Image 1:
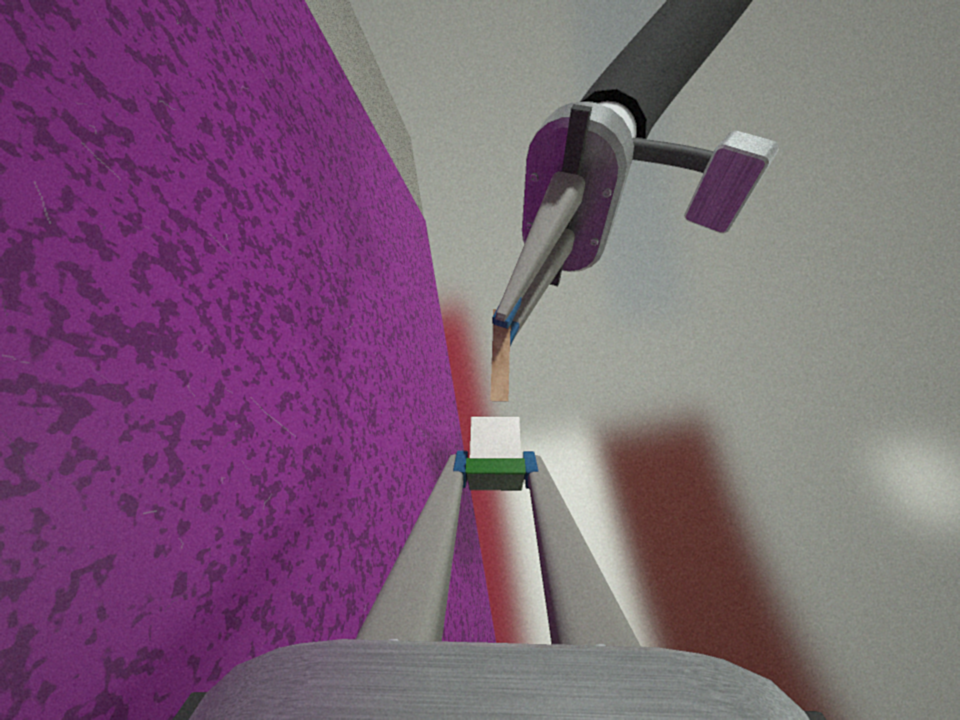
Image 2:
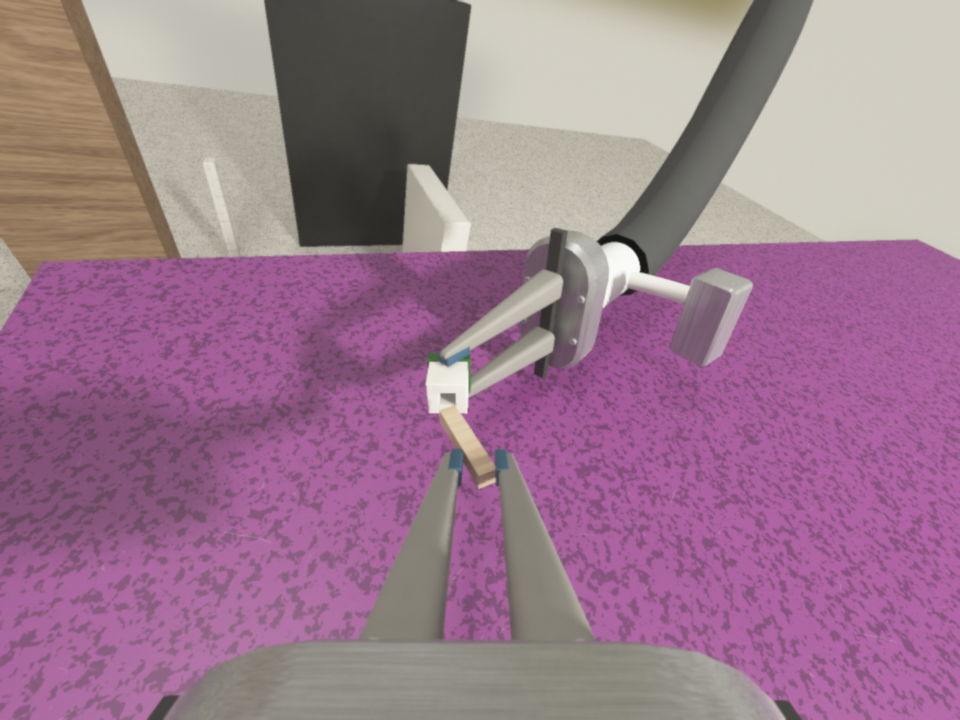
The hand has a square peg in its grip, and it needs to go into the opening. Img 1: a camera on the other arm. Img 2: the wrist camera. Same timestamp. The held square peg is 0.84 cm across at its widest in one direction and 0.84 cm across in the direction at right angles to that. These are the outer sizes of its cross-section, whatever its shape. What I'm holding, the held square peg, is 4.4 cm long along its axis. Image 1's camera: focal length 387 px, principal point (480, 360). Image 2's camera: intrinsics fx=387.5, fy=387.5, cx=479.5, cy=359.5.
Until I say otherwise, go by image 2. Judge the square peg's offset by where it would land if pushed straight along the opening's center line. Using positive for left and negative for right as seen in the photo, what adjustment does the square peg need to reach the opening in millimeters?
+1 mm
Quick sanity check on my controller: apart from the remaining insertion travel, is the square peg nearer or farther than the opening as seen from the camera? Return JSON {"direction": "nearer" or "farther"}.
{"direction": "nearer"}
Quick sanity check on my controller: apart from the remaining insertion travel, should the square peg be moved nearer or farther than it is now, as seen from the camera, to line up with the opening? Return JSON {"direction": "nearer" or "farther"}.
{"direction": "farther"}
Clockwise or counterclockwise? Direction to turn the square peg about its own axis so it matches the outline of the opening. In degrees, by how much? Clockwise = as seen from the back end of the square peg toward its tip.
1° counterclockwise
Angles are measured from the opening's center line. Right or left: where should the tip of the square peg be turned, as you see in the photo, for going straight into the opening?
right
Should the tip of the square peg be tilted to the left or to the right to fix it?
The tip should be tilted to the right.
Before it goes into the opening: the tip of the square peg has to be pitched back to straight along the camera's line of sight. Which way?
Toward the lens
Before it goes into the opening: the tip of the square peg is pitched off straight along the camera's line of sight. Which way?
Away from the lens
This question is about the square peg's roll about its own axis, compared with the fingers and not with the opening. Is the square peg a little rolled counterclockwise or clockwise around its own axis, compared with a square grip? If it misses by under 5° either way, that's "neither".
neither
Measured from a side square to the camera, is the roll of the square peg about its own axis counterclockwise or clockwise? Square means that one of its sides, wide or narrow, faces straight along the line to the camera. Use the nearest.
clockwise
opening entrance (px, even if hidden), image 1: (495, 426)
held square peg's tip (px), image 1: (499, 401)
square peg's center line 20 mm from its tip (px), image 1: (500, 359)
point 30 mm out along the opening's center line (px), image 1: (495, 371)
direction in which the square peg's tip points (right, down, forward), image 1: [-0.03, 0.99, -0.13]
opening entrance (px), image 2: (447, 399)
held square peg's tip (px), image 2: (447, 413)
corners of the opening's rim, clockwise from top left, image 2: (437, 393), (455, 393), (456, 406), (438, 405)
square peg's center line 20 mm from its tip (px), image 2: (464, 440)
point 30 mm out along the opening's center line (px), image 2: (442, 443)
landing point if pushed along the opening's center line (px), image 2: (449, 396)
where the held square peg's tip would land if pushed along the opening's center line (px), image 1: (499, 425)
